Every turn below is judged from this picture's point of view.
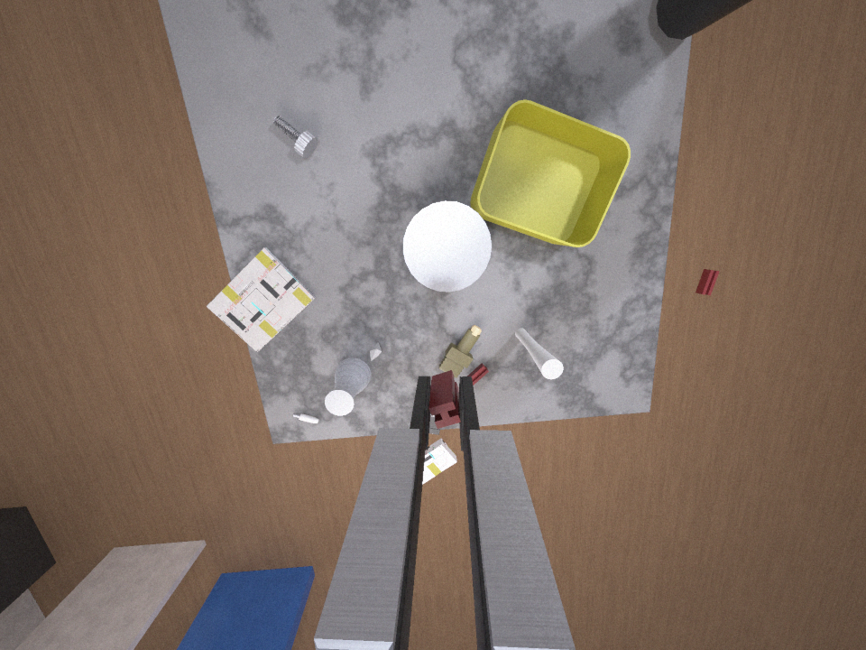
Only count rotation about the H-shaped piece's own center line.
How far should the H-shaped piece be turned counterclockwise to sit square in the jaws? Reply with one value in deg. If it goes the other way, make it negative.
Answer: -20
